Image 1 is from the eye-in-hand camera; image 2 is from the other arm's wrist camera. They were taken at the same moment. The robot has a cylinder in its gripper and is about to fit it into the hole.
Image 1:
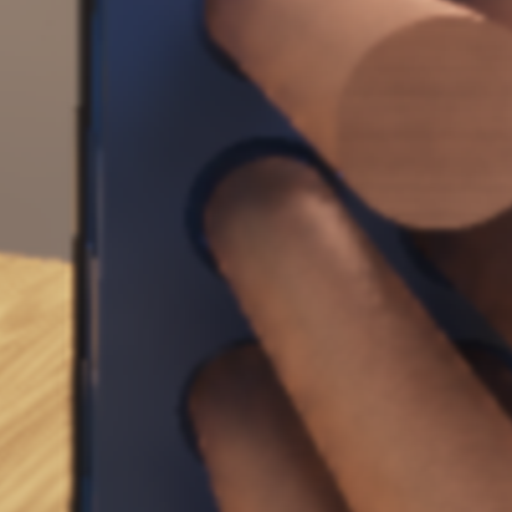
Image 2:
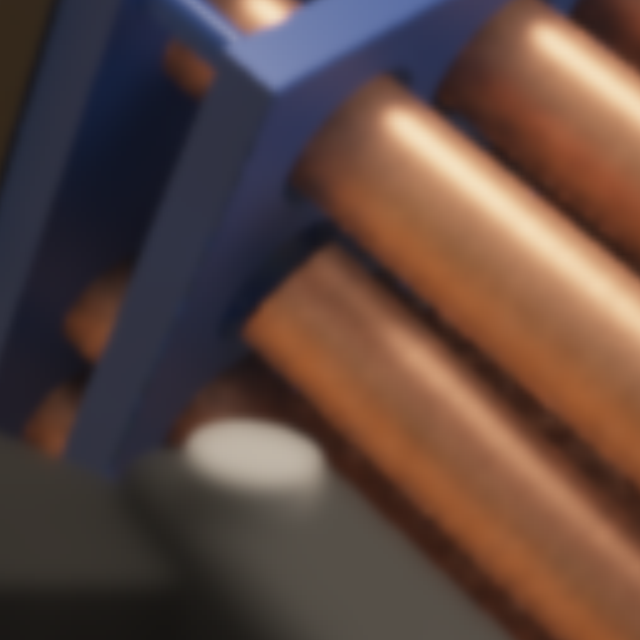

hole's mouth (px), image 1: [265, 214]
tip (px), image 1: [268, 218]
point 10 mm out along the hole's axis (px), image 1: [278, 234]
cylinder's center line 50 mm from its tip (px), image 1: [403, 424]
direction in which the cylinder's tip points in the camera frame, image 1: [-0.06, -0.39, 0.92]
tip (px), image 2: [288, 289]
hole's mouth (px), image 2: [277, 280]
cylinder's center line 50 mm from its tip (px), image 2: [615, 599]
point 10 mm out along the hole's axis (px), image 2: [338, 336]
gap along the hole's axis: 1.6 mm
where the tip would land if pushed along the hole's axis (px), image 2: [278, 280]
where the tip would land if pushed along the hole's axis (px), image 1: [266, 214]
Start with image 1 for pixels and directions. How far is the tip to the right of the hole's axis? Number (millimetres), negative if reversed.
+0.1
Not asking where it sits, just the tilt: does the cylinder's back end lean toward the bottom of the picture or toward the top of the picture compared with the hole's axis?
down
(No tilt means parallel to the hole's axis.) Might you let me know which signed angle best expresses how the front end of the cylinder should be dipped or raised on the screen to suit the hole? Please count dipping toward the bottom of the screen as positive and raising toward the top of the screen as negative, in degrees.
+8.8°
